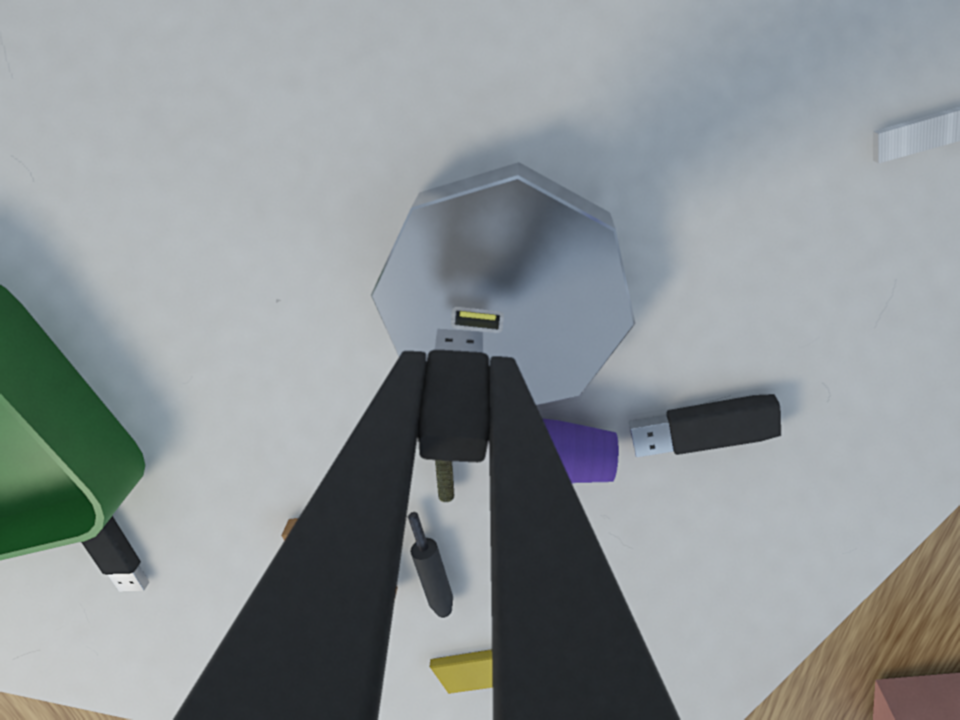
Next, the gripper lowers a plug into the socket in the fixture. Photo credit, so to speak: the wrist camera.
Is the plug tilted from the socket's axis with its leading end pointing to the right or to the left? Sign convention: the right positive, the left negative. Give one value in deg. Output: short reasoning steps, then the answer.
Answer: Leading end at (459, 337)
30 mm back along its center line: (455, 406)
If it were straight, that would be at (445, 405)
The difference has a component of 9.7 px to the right
At about 4.6 px/mm, that's 9.7 / 4.6 = 2.1 mm
Its back end leans asin(2.1 / 30) = 4° that way, so its leading end points to the left
Answer: -4
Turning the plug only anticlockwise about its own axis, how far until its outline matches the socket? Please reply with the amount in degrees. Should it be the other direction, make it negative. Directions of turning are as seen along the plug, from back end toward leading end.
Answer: -1
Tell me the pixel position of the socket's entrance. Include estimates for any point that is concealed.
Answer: (477, 320)
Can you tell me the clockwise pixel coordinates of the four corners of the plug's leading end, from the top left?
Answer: (436, 328), (483, 331), (482, 345), (436, 343)
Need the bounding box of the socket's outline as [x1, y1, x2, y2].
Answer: [454, 309, 500, 329]
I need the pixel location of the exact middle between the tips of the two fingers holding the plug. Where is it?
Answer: (457, 368)
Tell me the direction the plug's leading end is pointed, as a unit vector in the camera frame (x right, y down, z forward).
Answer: [0.01, -0.54, 0.84]
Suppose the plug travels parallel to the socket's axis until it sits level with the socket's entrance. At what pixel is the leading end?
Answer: (463, 319)
